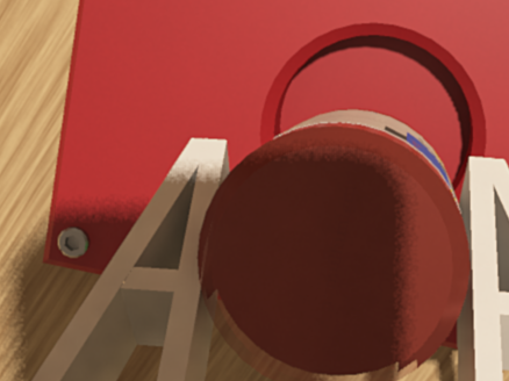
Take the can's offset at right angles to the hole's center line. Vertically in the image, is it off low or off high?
Low

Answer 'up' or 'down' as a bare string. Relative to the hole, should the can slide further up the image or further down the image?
up

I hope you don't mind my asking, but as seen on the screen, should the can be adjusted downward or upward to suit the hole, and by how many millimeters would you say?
Upward, 10 mm

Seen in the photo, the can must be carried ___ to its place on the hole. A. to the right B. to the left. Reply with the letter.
A

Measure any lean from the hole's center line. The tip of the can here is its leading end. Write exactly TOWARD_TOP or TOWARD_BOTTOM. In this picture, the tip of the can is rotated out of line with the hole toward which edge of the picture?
TOWARD_BOTTOM
